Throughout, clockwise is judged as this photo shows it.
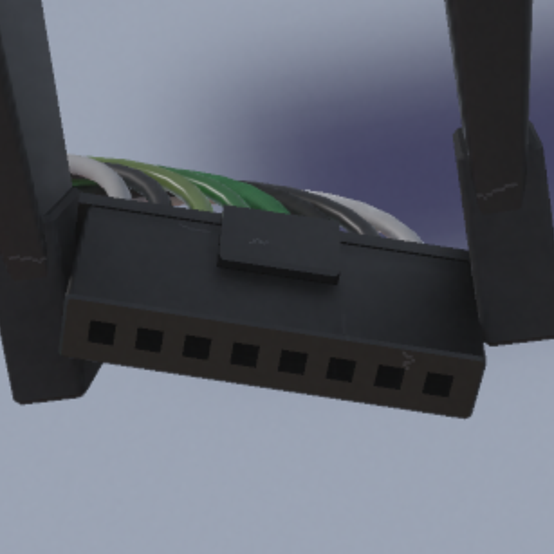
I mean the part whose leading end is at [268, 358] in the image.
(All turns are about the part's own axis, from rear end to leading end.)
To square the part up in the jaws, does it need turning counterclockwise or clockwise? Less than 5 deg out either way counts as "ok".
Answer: counterclockwise
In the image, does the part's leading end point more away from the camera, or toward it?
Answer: toward
